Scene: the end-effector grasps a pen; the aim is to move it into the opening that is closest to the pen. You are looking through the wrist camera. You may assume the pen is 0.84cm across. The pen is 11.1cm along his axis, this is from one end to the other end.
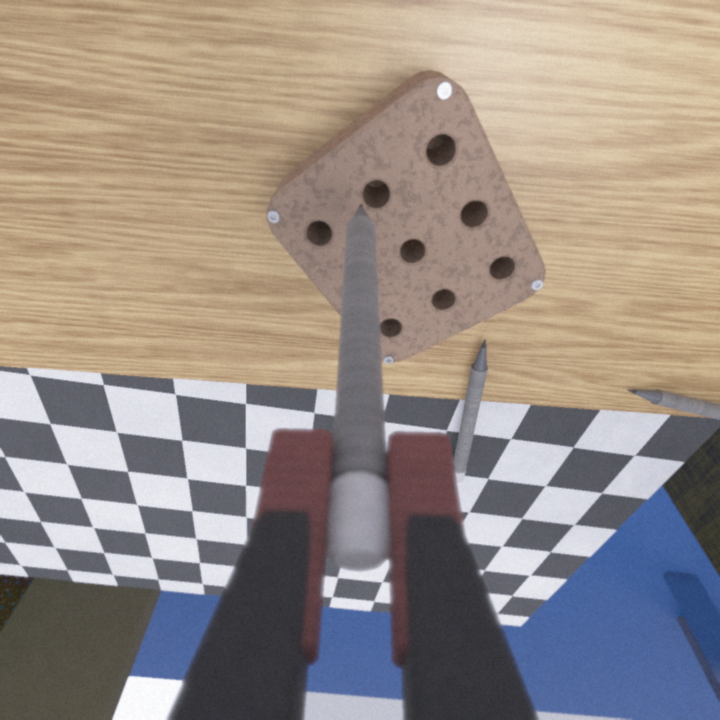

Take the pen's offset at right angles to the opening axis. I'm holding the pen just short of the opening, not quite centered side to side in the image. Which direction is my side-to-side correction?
Rightward.

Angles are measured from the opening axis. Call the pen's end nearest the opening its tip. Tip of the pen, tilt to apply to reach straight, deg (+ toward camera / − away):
-4°

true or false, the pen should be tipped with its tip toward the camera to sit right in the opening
false

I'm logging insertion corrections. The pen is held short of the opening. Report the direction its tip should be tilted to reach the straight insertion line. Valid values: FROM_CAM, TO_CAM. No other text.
FROM_CAM
